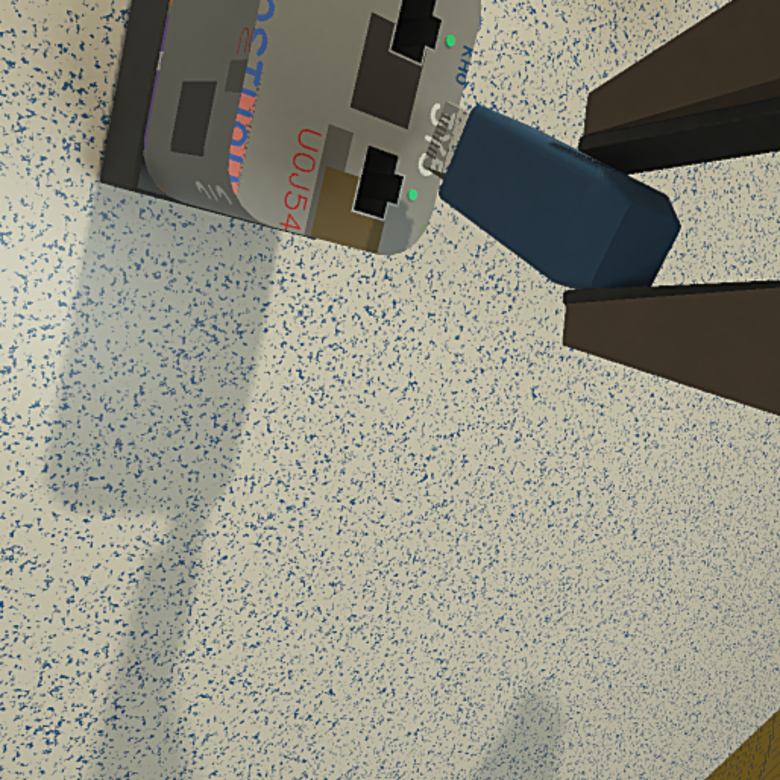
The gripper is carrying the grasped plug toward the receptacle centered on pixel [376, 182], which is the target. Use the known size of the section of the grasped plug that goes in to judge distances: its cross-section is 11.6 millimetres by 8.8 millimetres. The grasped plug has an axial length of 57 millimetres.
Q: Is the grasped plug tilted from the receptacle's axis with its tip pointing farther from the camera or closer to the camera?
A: Farther
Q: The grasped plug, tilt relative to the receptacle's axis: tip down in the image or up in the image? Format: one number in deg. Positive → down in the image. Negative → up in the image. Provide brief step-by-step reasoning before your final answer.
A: Tip at (448, 139)
50 mm back along its center line: (606, 236)
If it were straight, that would be at (667, 155)
The difference has a component of 87.3 px down in the image
At about 7.69 px/mm, that's 87.3 / 7.69 = 11.4 mm
Its back end leans asin(11.4 / 50) = 13° that way, so its tip points up in the image
So: -13
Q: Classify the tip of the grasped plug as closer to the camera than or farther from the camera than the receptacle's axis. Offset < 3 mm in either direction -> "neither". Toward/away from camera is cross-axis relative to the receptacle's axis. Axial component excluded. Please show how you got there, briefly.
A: Tip at (448, 139), receptacle at (376, 182)
Gap along the axis ≈ 12.9 mm
Pushed straight in, it lands at (407, 135)
Its miss has a component of 27.3 px farther from the camera
Scale that way ≈ 4.43 px/mm
Offset = 27.3 / 4.43 = 6.2 mm
So: Farther
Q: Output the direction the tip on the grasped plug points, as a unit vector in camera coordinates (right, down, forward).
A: [-0.43, -0.52, 0.74]
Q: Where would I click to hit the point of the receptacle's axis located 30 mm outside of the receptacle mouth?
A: (474, 198)
